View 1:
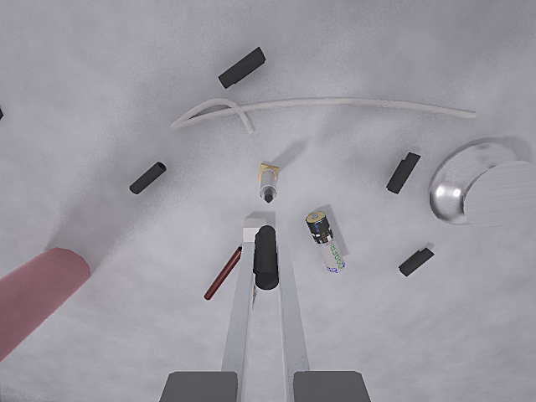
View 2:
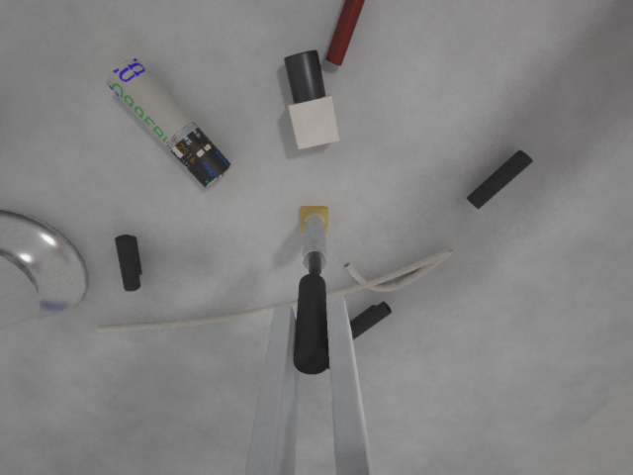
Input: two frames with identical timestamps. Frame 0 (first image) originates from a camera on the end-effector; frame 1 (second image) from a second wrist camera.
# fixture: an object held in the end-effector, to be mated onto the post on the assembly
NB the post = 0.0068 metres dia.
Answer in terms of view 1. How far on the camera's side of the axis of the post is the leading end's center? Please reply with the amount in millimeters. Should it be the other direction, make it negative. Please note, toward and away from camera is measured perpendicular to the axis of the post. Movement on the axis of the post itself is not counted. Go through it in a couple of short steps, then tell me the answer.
View 1: leading end at [266, 232], post at [268, 201]
View 2: leading end at [312, 284], post at [315, 279]
Let g be the gap along the axis, d the offset away from view 1's camera, and s the offset to the right in view 1
s ≈ -1.4 mm
In view 1 it looks 18.7 mm out along the axis: 0.39 g + 0.92 d + 0.01 s = 18.7
In view 2 it looks 2.2 mm out along the axis: 0.55 g - 0.81 d + 0.18 s = 2.2
Solving: g = 21.2 mm, d = 11.4 mm
So: -11.4
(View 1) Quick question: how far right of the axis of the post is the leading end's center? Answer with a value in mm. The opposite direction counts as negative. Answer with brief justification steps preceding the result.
Leading end at [266, 232], post at [268, 201]
Gap along the axis ≈ 21.2 mm
Pushed straight on, it lands at [266, 216]
Its miss has a component of 2.0 px left
Scale that way ≈ 1.45 px/mm
Offset = 2.0 / 1.45 = 1.4 mm
So: -1.4
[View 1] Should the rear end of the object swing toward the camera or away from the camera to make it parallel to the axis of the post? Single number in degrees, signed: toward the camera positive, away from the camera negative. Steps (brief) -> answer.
If it were straight, the object would be seen about 31° from end-on
It's seen about 32° from end-on
Its rear end leans 32 - 31 = 1° away from the camera, so its leading end points toward the camera
So: 1
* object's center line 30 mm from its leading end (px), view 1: [266, 266]
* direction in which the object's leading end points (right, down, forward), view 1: [0.00, -0.40, 0.92]
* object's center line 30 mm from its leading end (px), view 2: [311, 337]
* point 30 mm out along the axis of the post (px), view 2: [315, 322]
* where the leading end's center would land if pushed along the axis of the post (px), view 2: [312, 257]
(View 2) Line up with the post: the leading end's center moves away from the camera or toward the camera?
away
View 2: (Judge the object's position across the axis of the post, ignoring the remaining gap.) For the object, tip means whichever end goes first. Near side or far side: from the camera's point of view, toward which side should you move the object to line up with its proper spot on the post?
Far side
